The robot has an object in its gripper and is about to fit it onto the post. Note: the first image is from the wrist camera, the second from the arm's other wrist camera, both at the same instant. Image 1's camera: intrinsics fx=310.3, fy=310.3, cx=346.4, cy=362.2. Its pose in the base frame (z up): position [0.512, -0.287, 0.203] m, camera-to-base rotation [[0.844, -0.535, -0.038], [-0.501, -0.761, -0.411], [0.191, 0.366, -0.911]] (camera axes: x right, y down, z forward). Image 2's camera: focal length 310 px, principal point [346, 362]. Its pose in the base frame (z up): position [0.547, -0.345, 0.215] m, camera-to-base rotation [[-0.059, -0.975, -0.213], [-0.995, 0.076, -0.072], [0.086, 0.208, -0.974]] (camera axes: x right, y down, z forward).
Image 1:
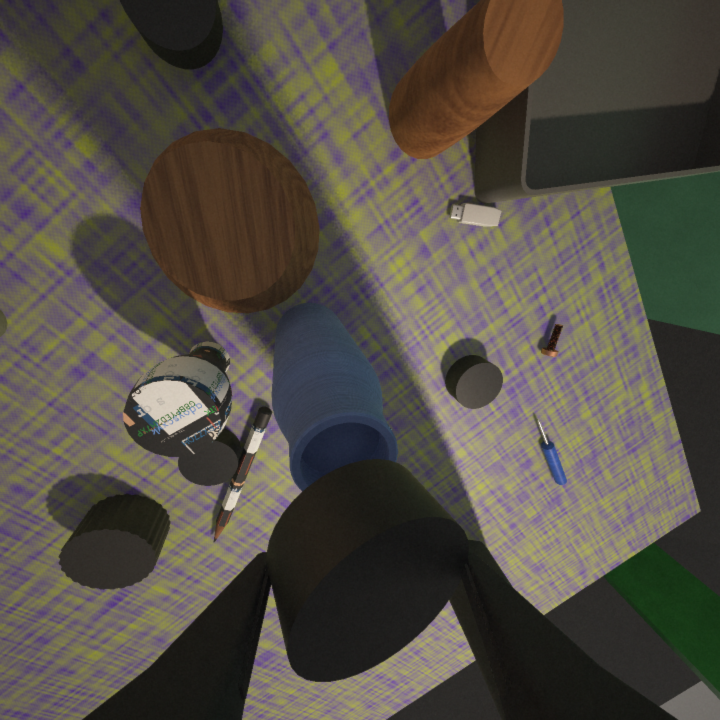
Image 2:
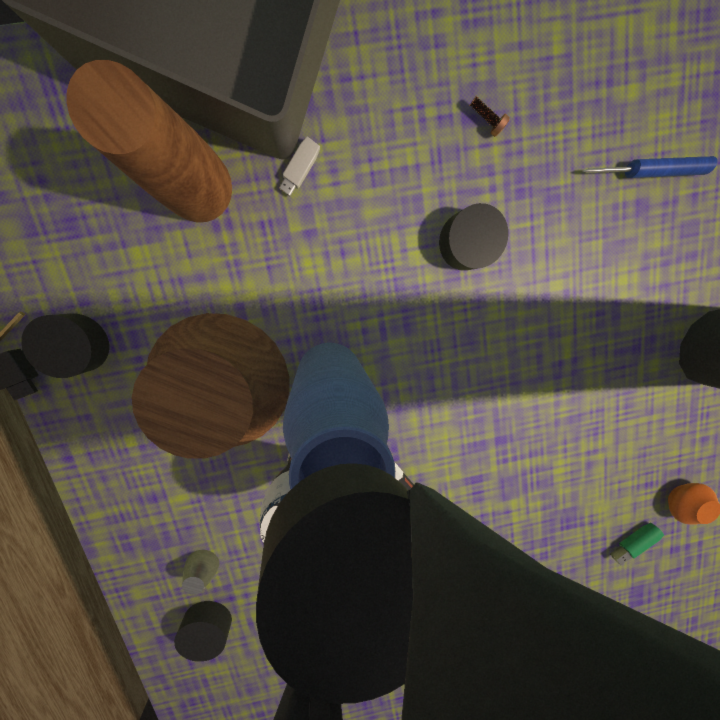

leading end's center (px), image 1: [350, 529]
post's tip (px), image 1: [345, 461]
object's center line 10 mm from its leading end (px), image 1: [370, 567]
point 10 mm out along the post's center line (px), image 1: [352, 486]
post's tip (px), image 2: [343, 478]
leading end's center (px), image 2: [346, 543]
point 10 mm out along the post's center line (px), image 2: [345, 498]
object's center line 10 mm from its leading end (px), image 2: [355, 571]
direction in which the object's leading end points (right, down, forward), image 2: [-0.19, 0.01, 0.98]
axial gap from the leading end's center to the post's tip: 22.3 mm
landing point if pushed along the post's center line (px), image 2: [340, 487]
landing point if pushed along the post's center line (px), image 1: [335, 465]
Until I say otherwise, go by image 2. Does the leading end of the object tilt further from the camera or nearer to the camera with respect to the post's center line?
further
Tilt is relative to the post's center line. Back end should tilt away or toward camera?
away
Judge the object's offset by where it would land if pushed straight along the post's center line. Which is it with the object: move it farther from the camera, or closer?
Move it closer to the camera, 3.1 mm.
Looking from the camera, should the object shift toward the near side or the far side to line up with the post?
Near side
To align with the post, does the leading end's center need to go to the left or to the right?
right
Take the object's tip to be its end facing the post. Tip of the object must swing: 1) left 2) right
2
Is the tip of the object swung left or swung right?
It's swung left.
